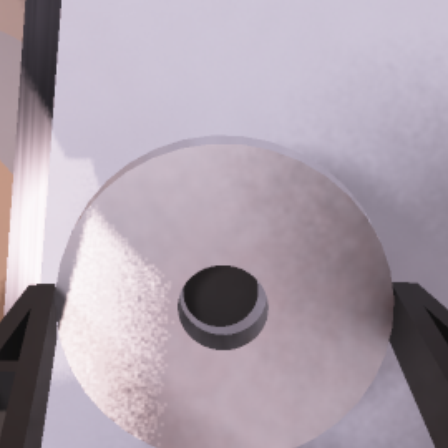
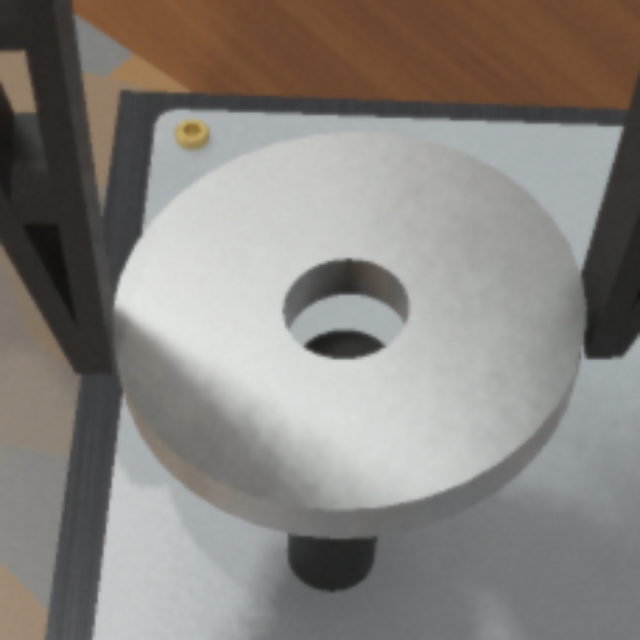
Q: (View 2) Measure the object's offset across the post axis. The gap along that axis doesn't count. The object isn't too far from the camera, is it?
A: Yes, it is.
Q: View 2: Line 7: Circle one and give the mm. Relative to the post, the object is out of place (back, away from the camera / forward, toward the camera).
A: Back, away from the camera, 0.9 mm
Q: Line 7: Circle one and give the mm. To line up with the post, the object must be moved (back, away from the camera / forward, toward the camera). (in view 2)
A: Forward, toward the camera, 0.9 mm
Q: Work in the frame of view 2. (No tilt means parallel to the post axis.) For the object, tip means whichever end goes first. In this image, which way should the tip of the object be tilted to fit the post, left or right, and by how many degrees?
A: Left, 4.0 degrees
